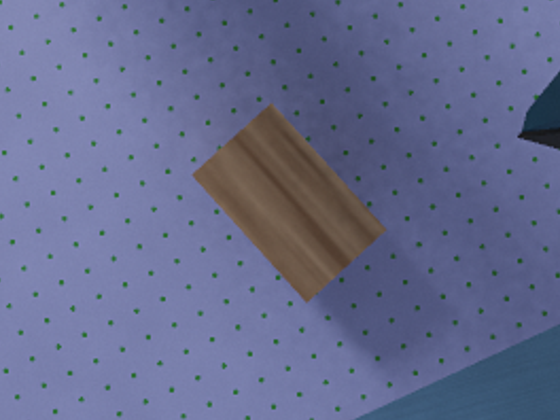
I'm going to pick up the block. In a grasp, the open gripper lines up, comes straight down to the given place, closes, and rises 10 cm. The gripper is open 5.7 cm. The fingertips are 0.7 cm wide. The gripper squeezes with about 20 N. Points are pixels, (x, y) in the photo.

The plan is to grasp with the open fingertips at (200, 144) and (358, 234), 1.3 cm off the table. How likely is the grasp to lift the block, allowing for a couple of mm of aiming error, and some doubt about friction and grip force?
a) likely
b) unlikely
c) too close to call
c
